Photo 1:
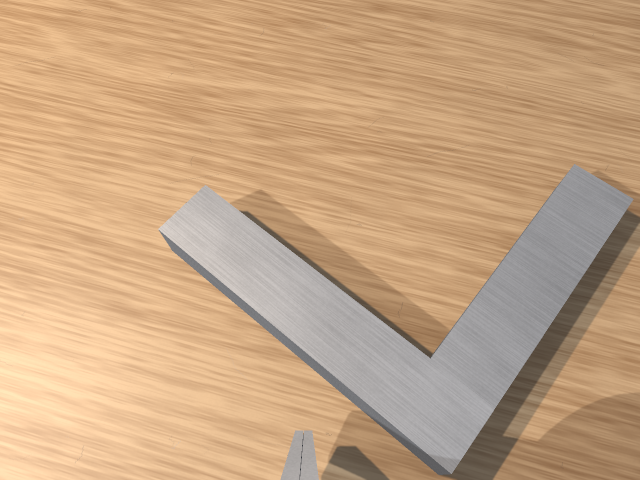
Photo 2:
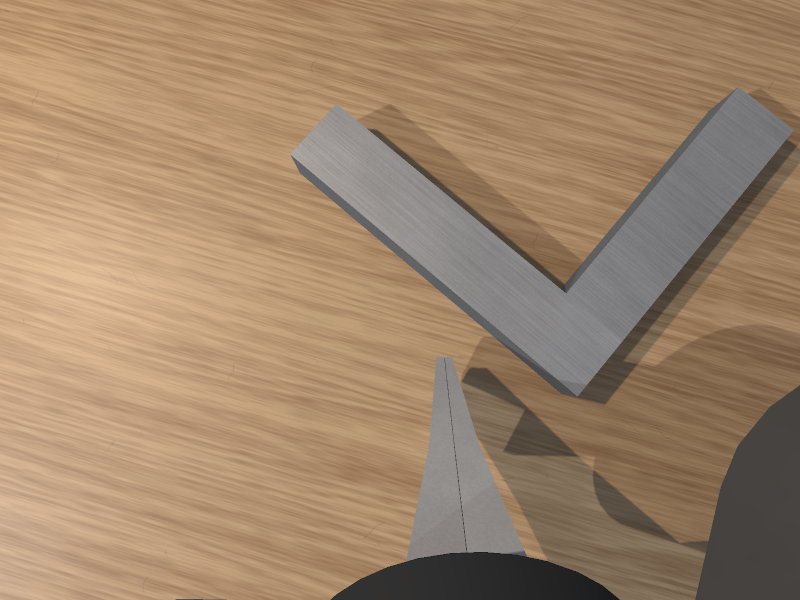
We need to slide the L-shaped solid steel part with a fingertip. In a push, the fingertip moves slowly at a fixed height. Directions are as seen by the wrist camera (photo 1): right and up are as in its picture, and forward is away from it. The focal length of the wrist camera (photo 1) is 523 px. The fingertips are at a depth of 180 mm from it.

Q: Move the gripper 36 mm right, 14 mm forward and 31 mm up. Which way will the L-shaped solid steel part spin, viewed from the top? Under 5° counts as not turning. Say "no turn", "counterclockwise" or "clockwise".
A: counterclockwise

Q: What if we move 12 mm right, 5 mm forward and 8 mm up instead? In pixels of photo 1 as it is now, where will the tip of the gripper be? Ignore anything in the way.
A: (338, 422)

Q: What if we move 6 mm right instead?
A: (321, 450)
